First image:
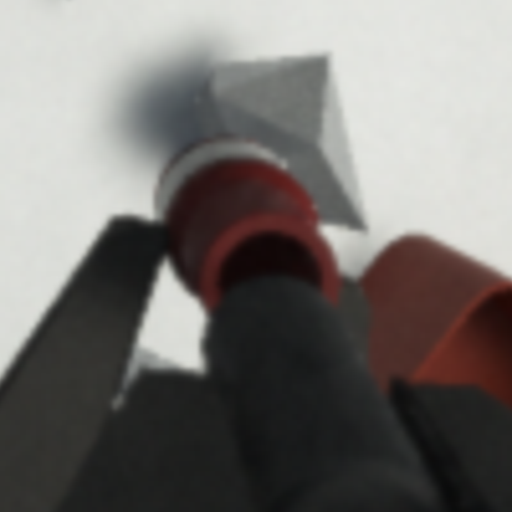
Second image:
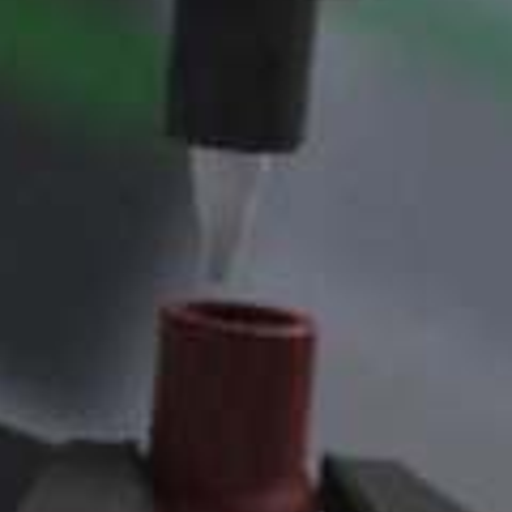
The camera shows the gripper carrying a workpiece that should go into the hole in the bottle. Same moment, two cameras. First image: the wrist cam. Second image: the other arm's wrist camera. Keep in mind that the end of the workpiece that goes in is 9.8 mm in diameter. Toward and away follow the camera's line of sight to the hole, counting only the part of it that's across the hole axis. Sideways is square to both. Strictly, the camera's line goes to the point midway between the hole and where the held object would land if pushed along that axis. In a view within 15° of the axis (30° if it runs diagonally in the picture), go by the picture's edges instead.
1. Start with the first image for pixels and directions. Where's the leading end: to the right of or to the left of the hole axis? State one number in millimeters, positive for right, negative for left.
-2.5
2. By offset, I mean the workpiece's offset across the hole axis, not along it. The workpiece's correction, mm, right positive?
2.5 mm
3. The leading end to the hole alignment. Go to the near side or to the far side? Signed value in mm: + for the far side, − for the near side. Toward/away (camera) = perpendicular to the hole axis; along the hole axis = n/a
1.6
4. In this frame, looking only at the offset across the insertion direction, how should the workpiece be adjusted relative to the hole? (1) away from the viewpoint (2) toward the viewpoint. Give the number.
1
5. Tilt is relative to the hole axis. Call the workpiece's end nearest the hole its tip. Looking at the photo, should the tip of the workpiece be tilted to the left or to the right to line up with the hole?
To the left.
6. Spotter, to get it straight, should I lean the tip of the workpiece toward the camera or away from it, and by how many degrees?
Away from the camera, 2°
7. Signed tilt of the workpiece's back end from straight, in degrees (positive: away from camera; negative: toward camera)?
+2°
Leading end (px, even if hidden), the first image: (251, 291)
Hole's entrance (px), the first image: (269, 282)
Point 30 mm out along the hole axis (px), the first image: (321, 371)
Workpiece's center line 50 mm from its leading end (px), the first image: (335, 504)
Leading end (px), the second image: (218, 280)
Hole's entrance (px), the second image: (239, 313)
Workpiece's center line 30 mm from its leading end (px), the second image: (243, 20)
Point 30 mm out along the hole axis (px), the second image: (262, 57)
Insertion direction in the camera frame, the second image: [-0.08, 1.00, 0.05]
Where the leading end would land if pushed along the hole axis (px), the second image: (215, 313)
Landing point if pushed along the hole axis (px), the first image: (246, 281)
